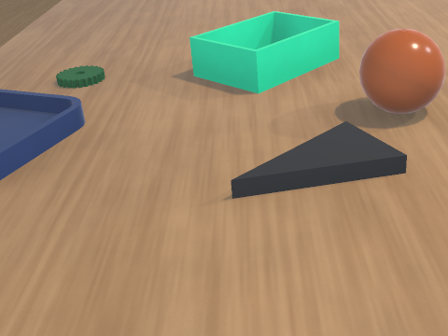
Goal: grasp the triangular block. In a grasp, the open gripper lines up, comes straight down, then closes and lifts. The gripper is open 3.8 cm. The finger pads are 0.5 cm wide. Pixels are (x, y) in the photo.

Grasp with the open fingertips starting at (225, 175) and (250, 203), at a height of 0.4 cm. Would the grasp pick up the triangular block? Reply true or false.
true
